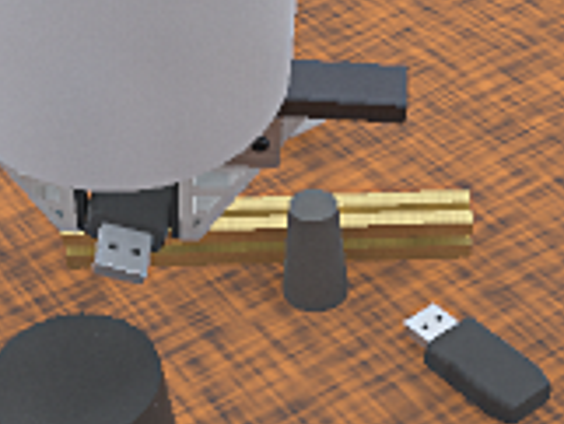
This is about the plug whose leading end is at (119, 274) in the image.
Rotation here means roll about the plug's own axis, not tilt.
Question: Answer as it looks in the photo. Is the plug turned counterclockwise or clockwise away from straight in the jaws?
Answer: clockwise

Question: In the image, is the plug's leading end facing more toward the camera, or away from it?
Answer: toward
